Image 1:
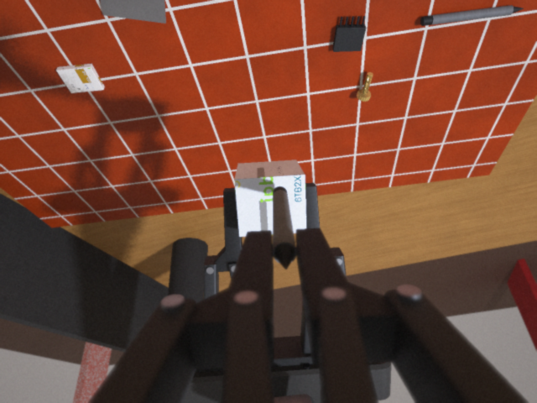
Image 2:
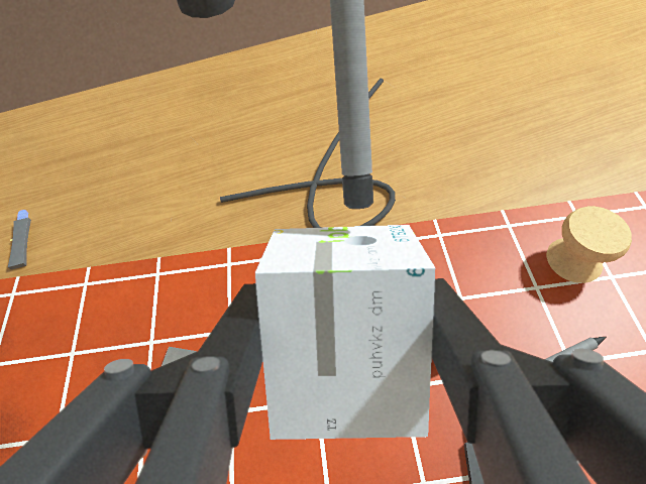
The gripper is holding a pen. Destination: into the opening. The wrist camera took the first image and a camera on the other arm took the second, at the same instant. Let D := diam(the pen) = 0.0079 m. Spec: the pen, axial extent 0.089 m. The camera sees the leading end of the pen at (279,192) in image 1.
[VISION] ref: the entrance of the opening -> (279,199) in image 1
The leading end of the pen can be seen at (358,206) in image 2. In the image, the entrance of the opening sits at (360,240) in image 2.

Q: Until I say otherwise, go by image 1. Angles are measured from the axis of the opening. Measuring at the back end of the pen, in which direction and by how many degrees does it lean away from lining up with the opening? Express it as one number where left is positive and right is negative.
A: +2°
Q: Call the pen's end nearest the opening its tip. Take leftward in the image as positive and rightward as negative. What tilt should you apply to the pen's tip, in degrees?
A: 2°
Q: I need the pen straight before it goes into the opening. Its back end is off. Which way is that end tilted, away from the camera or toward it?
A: Toward the camera.
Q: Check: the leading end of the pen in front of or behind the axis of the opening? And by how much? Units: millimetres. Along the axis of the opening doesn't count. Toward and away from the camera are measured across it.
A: In front, 6.1 mm
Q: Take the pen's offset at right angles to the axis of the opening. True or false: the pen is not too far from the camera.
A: True
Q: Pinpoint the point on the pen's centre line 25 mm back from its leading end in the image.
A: (281,206)
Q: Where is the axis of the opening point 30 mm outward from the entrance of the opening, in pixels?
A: (283,218)
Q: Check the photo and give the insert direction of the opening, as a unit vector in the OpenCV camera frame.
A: [-0.04, -0.29, 0.96]
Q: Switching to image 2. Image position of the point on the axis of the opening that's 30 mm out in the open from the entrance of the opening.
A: (359,120)
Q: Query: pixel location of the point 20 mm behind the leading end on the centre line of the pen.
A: (354,129)
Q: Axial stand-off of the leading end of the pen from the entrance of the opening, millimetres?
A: 7.5 mm
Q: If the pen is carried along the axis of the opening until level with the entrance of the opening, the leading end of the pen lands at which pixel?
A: (359,233)
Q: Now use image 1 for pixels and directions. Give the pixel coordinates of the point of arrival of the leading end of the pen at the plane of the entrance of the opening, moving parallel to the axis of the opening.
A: (279,189)
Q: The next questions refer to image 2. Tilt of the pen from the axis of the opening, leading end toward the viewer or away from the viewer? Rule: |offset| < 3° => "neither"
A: neither
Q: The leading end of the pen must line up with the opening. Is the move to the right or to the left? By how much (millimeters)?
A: Right, 0.4 mm
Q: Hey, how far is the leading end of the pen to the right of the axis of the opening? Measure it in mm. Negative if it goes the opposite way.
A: -0.4
